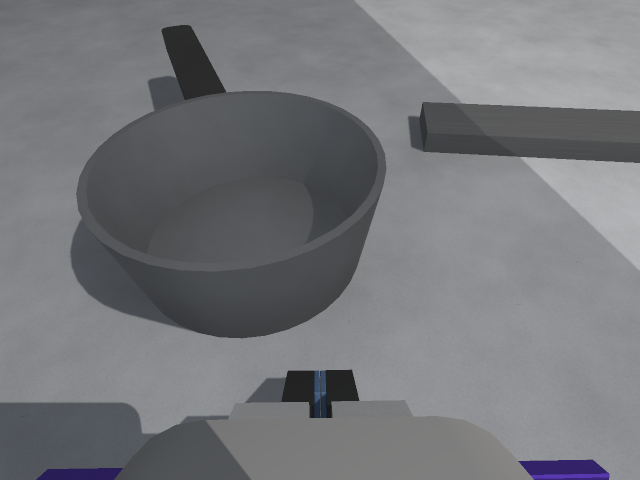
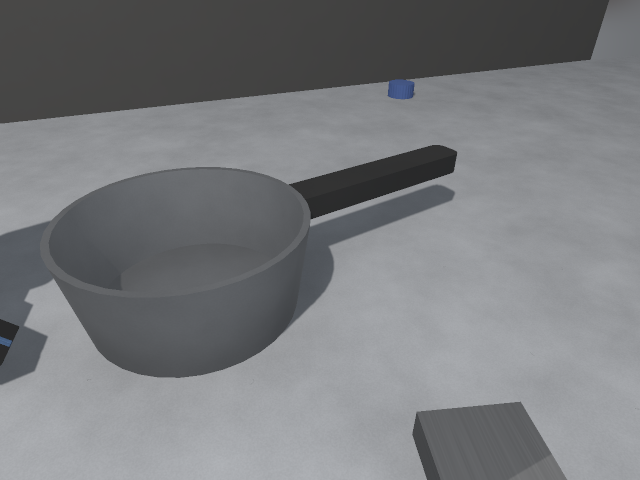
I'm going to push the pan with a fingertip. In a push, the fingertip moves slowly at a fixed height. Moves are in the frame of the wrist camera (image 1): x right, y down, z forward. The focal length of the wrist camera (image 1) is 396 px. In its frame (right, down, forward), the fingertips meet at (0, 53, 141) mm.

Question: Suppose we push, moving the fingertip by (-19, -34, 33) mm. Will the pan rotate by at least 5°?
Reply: No.

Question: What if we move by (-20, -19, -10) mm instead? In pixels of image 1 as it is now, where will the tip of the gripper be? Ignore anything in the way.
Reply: (258, 341)

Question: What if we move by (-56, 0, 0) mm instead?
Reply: (161, 388)

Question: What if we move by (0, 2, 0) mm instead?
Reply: (320, 394)

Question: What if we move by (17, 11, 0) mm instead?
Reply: (366, 419)
